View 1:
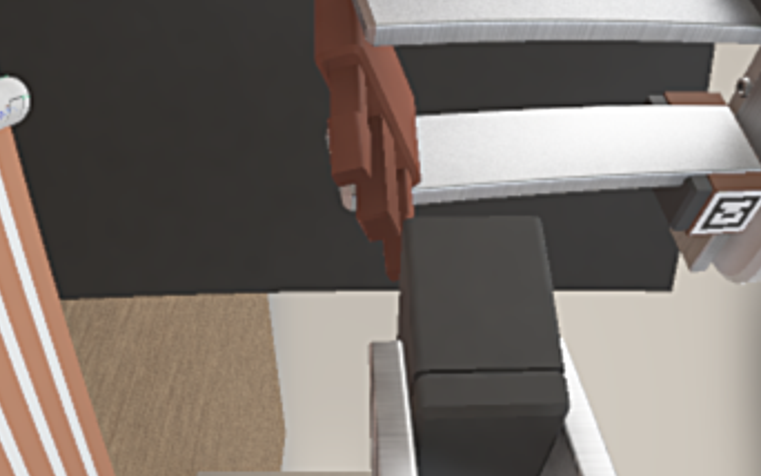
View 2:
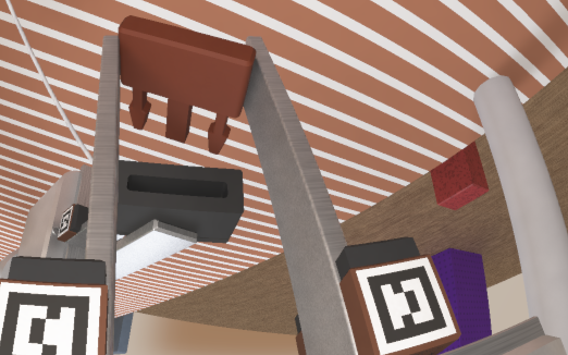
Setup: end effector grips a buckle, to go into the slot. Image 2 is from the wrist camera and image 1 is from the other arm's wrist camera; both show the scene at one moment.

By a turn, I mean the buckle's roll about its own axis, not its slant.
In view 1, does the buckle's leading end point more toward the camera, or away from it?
Toward
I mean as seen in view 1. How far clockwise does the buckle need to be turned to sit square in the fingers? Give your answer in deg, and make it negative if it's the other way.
24
